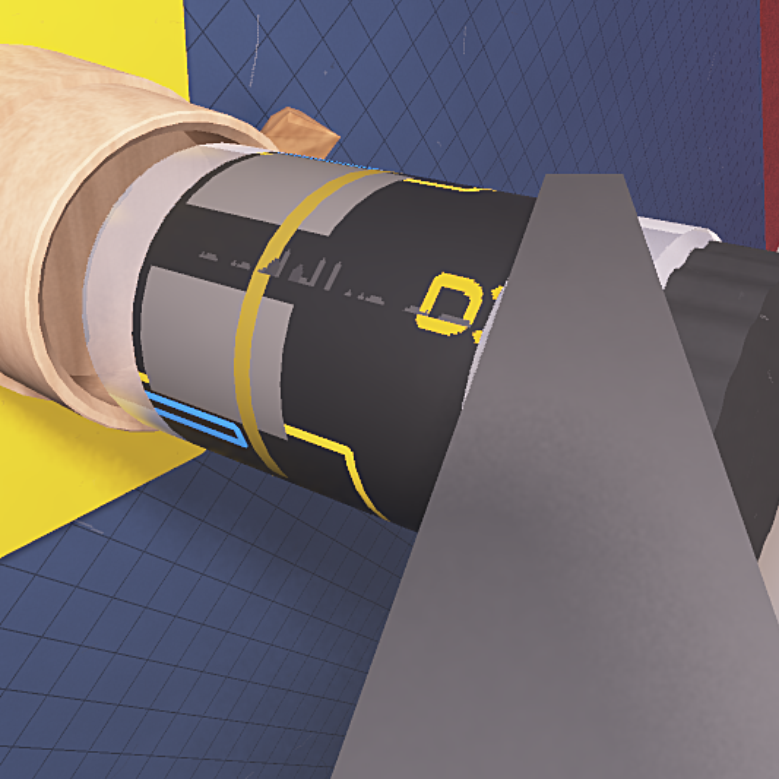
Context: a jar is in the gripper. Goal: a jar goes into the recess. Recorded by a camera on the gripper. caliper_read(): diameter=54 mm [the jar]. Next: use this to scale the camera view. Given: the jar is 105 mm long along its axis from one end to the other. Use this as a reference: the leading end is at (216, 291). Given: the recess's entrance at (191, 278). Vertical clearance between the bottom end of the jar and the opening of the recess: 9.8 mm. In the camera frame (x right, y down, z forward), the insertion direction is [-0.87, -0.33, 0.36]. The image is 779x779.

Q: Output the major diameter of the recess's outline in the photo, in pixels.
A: 293
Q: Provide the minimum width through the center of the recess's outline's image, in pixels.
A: 232
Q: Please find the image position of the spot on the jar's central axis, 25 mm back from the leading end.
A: (317, 320)
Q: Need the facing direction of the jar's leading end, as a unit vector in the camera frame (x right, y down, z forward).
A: [-0.88, -0.24, 0.42]
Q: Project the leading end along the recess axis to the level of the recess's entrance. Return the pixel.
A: (179, 275)
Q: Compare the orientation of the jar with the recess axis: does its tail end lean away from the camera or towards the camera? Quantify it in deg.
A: 4° towards
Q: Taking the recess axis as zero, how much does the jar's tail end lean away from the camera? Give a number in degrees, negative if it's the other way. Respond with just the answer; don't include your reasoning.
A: -4
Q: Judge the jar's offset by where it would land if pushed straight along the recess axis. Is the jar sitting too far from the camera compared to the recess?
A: No
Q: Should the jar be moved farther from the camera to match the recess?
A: Yes
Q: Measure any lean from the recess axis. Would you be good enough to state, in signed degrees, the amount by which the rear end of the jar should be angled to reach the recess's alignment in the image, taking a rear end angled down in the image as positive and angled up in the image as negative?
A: +5°
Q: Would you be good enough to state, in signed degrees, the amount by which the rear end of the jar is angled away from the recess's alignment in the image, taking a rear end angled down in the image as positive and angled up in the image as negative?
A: -5°
